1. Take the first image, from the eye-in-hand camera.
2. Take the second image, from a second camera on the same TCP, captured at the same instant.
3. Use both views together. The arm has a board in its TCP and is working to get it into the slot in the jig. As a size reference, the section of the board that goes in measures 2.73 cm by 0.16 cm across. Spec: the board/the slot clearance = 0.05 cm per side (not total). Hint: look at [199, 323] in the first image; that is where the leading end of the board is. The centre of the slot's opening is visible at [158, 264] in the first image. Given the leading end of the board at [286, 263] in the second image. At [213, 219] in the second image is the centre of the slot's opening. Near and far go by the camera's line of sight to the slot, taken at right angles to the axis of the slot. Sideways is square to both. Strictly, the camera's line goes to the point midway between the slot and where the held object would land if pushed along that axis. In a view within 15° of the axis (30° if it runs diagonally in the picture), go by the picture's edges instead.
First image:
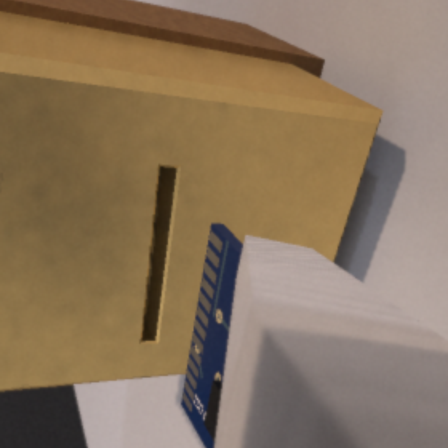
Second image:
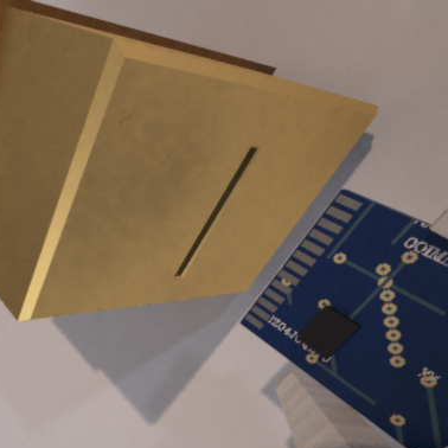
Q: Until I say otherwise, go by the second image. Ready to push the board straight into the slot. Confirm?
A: Yes. It's lined up and straight, so guide it straight in.
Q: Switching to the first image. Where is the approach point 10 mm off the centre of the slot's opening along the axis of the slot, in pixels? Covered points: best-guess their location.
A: [180, 296]
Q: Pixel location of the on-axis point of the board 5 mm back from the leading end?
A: [213, 343]
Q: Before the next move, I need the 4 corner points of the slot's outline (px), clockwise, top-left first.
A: [160, 167], [177, 168], [156, 341], [142, 342]
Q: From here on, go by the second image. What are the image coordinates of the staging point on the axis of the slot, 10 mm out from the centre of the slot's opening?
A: [253, 243]
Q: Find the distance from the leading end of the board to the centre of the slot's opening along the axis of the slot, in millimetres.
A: 17.4 mm
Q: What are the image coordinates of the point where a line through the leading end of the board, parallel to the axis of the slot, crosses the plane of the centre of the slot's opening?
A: [213, 219]
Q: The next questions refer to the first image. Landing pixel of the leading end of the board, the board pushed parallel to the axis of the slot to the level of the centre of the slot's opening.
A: [157, 263]
